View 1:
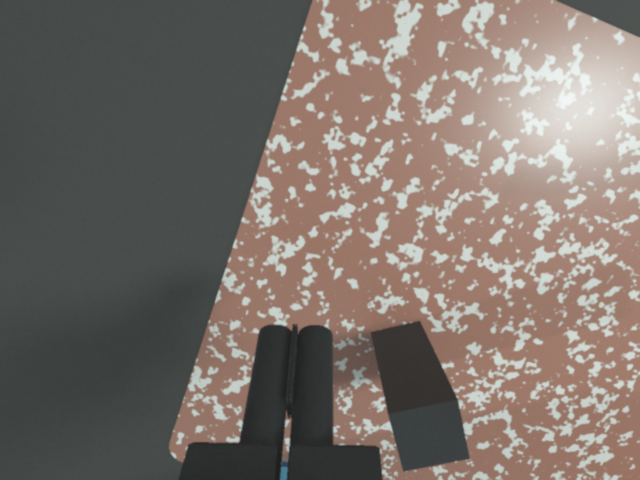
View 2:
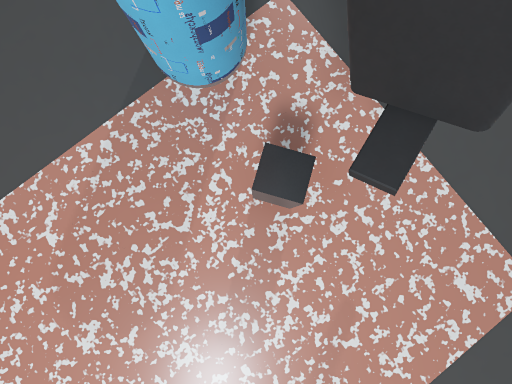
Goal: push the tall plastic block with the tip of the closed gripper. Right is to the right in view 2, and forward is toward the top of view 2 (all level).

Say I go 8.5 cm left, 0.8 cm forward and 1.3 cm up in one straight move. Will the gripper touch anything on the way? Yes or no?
No
